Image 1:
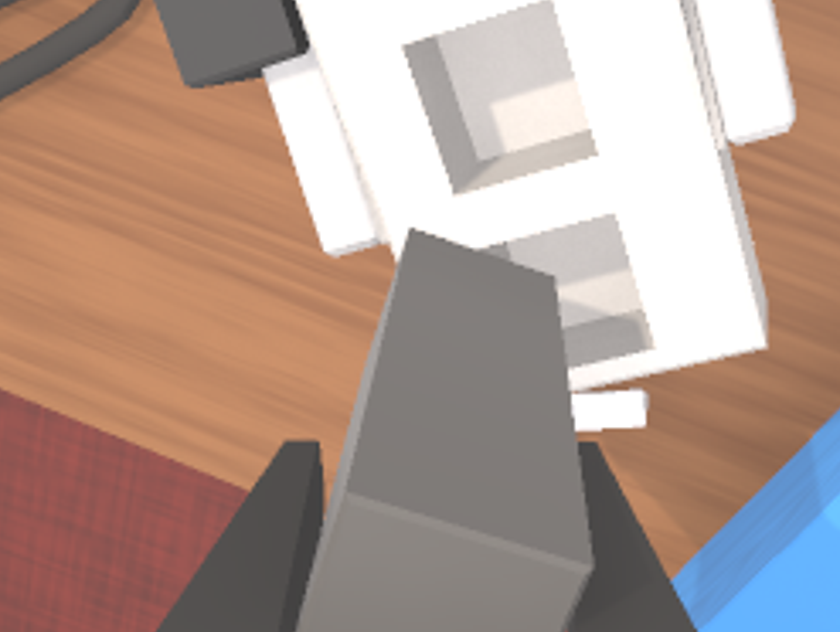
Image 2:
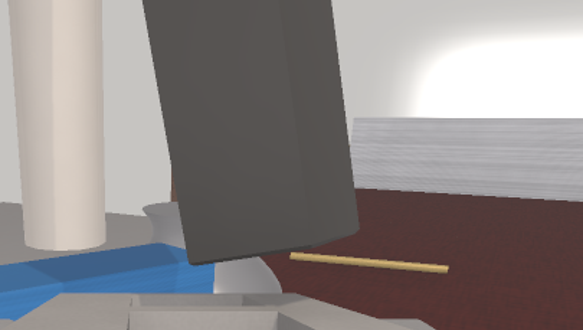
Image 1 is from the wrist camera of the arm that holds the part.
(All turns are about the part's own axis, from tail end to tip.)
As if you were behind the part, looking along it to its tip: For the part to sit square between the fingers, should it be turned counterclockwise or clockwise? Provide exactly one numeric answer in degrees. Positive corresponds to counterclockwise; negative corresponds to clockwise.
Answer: 18.9
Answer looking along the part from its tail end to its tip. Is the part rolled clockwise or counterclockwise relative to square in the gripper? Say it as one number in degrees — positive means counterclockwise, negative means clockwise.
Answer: -18.9
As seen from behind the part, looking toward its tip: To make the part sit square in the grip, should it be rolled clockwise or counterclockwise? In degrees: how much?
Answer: counterclockwise, 18.9°
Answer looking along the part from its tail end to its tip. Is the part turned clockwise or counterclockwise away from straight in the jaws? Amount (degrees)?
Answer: clockwise, 18.9°
